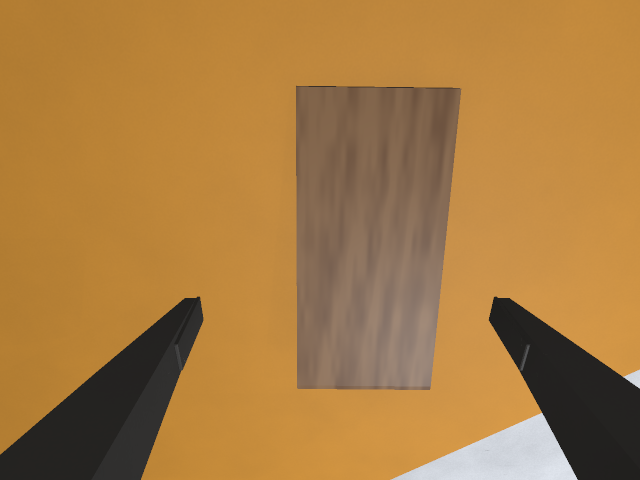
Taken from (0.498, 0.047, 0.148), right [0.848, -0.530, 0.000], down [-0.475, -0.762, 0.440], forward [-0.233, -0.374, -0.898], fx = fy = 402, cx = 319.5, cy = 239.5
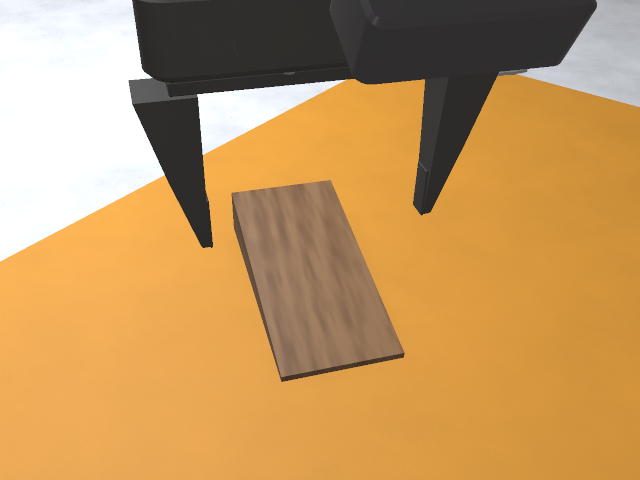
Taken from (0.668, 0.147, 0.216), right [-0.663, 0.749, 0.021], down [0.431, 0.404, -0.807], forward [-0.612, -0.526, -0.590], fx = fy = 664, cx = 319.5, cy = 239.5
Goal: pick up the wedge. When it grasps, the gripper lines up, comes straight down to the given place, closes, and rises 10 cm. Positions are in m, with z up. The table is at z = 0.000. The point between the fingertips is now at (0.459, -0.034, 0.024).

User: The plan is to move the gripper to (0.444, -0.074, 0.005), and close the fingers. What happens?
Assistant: It's held firmly, and lifts cleanly.

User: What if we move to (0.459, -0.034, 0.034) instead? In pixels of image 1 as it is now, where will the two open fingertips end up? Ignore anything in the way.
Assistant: (194, 325) and (502, 325)
